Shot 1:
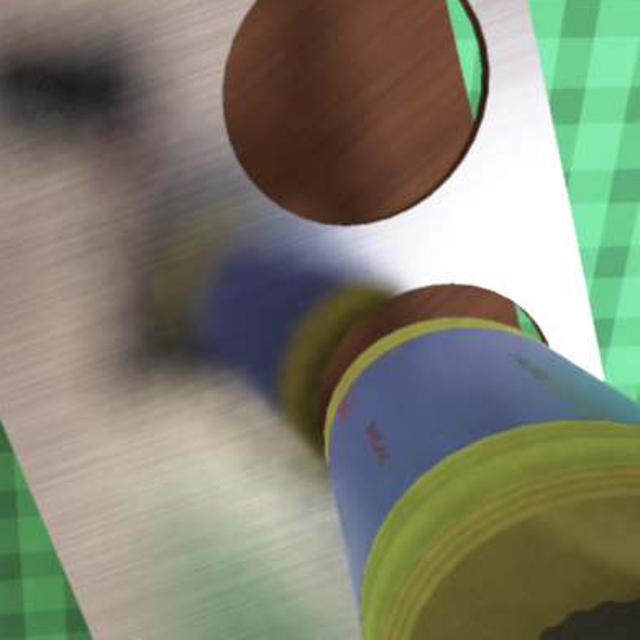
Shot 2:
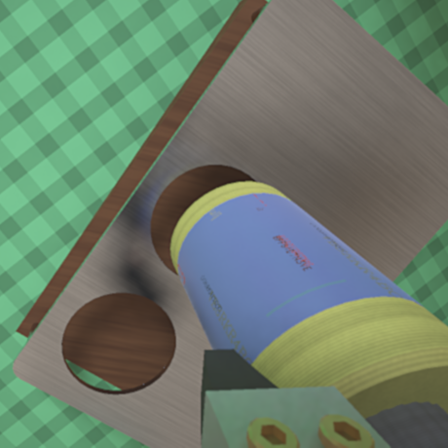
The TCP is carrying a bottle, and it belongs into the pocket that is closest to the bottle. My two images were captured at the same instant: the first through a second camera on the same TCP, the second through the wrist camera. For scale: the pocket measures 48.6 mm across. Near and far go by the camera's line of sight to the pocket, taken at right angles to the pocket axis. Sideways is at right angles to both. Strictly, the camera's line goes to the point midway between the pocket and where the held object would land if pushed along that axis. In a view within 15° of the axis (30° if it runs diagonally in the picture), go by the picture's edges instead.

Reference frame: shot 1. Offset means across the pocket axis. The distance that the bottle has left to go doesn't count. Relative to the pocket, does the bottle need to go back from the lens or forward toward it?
Back from the lens, 0.6 mm.

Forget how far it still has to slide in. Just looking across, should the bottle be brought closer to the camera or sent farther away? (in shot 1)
farther away

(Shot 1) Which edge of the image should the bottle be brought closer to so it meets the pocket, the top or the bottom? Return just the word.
top

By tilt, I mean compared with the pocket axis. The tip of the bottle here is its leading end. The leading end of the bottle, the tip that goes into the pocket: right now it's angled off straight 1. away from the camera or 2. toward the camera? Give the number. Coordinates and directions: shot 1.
1
